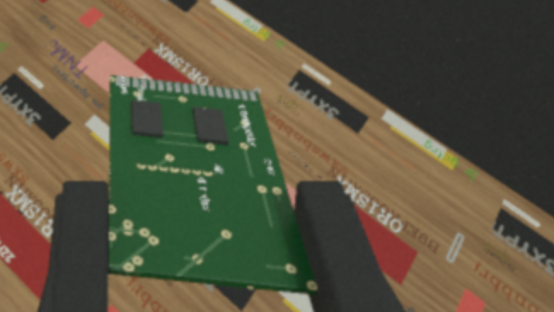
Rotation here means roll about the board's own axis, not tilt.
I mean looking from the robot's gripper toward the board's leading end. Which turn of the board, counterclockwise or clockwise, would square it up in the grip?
Counterclockwise

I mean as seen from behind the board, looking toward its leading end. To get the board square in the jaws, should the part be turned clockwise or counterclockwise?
Counterclockwise

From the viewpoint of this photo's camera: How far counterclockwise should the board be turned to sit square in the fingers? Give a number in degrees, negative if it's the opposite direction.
8
